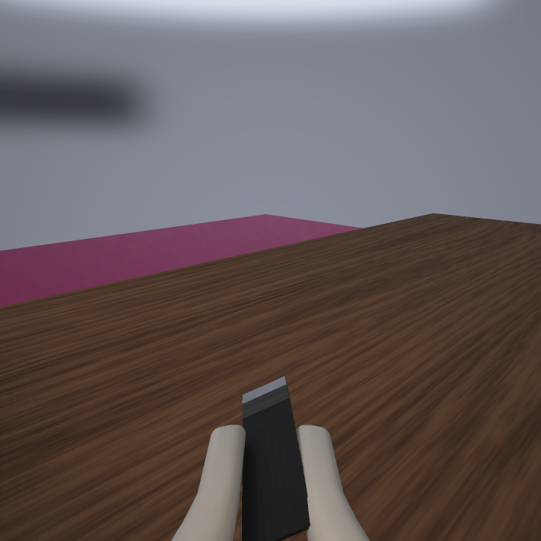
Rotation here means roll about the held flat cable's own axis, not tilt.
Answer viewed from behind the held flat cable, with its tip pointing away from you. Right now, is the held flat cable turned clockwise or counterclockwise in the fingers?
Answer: Counterclockwise
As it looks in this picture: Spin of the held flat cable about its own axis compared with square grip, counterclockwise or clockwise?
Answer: Counterclockwise
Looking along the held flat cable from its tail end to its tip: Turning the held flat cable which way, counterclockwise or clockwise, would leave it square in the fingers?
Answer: Clockwise
